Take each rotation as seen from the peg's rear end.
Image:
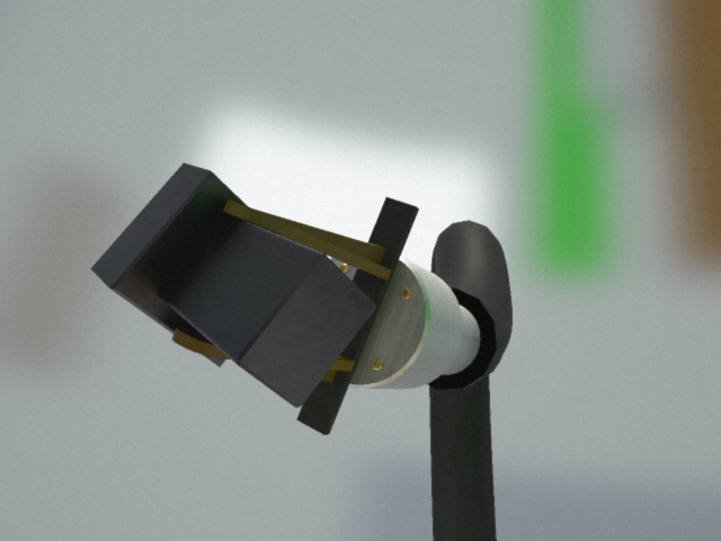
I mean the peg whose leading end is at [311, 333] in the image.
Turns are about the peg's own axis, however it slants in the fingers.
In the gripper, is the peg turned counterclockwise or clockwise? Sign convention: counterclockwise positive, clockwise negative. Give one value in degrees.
19.0
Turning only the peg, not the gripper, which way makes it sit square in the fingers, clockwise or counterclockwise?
clockwise
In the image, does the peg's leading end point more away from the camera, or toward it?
toward
